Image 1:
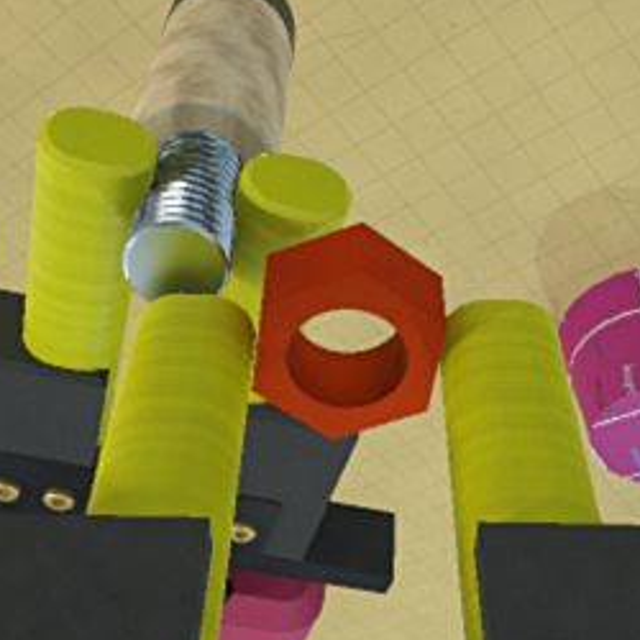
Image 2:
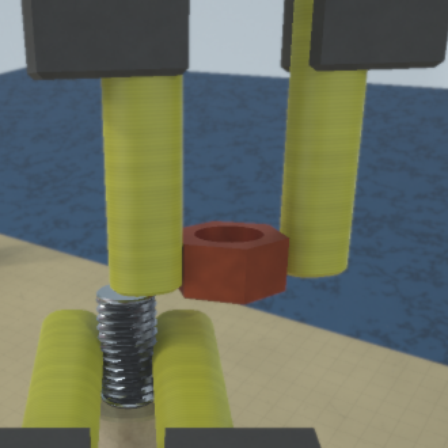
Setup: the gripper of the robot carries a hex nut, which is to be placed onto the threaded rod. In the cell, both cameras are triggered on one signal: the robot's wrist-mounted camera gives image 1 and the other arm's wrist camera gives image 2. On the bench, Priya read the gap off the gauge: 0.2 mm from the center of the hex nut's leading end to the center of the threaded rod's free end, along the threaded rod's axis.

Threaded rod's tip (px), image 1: (175, 268)
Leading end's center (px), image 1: (348, 305)
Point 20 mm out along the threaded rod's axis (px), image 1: (149, 380)
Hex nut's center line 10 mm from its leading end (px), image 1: (347, 359)
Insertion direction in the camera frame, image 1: [0.01, -0.61, 0.79]
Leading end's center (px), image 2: (226, 286)
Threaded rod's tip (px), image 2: (125, 290)
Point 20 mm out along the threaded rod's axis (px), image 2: (122, 185)
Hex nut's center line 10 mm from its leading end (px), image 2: (228, 234)
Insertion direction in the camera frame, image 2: [0.03, 0.93, 0.37]
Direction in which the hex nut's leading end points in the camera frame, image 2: [0.03, 0.93, 0.38]
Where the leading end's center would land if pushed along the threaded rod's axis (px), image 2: (226, 287)
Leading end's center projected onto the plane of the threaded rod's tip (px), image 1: (348, 304)

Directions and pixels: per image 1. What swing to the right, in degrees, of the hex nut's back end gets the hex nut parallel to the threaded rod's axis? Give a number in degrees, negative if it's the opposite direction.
0.0

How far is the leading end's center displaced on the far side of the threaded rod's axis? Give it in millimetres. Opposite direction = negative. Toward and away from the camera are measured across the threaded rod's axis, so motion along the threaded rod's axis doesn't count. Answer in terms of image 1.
1.7

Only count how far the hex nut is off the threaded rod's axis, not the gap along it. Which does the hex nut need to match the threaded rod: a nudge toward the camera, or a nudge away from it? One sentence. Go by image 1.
It needs a nudge toward the camera.
